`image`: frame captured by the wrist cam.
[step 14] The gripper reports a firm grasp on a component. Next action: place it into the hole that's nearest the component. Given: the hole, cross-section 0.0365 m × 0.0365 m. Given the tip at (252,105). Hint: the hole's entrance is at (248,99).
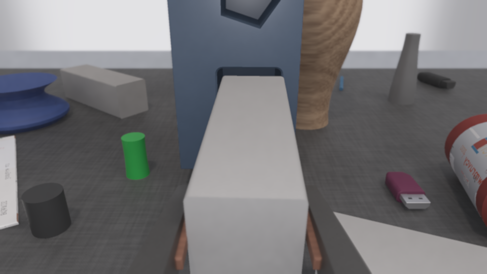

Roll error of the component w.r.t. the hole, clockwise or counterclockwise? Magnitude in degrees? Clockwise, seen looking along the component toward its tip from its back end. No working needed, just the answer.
0°

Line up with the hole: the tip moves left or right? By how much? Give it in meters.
left, 0.0021 m

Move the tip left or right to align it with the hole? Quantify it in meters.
left, 0.0021 m

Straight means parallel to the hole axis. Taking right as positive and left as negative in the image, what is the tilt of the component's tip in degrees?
2°

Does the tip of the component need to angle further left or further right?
Further left

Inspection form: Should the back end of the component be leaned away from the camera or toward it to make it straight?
The back end should be leaned 3° toward the camera.

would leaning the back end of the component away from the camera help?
no
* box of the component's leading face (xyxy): [222, 75, 284, 132]
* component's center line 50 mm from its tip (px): (250,148)
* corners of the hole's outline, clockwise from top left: (216,68), (281,68), (279,128), (218,128)
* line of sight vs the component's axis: 22°
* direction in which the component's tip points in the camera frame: [0.04, -0.45, 0.89]
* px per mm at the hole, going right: 1.7
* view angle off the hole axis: 18°
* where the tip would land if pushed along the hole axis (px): (252,99)
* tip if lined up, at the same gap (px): (248,105)
